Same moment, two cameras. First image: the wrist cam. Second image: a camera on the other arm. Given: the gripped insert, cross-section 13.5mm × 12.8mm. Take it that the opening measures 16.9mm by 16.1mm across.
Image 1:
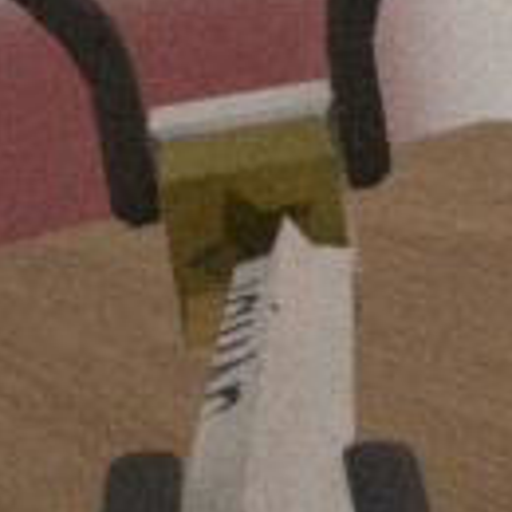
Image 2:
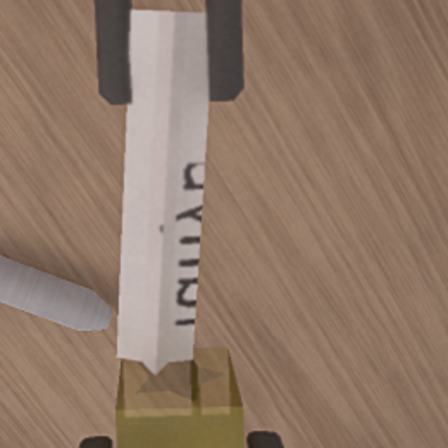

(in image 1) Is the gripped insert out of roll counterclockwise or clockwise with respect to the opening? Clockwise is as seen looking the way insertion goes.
Clockwise

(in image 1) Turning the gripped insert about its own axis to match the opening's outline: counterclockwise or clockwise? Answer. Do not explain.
Counterclockwise

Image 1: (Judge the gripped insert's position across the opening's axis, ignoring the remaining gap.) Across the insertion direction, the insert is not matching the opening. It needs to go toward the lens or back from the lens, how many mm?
Toward the lens, 1.6 mm.

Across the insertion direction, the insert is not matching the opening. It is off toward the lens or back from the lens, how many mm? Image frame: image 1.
Back from the lens, 1.6 mm.

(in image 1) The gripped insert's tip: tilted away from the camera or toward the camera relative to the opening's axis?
Away

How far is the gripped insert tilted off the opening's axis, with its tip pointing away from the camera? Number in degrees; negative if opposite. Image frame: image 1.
5
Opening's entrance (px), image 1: [259, 253]
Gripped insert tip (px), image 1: [297, 277]
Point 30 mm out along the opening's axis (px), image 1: [271, 394]
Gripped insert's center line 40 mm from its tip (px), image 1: [278, 457]
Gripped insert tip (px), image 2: [154, 351]
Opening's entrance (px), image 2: [176, 375]
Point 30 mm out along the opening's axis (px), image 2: [170, 209]
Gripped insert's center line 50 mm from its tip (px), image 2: [168, 77]
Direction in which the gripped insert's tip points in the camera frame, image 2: [-0.05, 0.99, 0.14]
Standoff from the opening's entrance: 3.7 mm
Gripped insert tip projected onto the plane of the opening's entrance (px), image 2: [155, 370]
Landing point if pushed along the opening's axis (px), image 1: [295, 262]
